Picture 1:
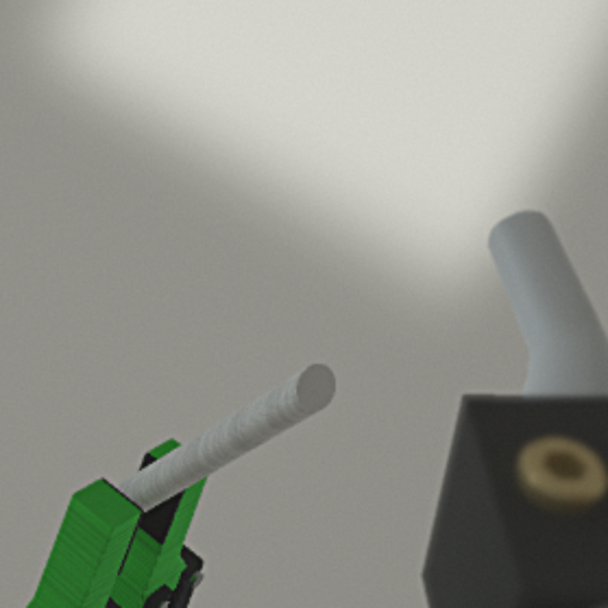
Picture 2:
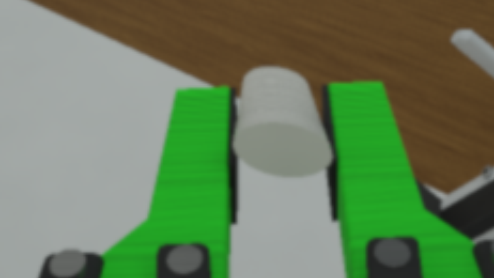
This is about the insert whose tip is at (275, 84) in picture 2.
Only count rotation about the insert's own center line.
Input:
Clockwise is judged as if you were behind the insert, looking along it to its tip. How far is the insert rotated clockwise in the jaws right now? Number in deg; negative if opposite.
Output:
10.0

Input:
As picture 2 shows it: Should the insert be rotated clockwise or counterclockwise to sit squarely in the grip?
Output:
counterclockwise

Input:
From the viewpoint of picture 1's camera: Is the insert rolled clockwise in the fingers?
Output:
no
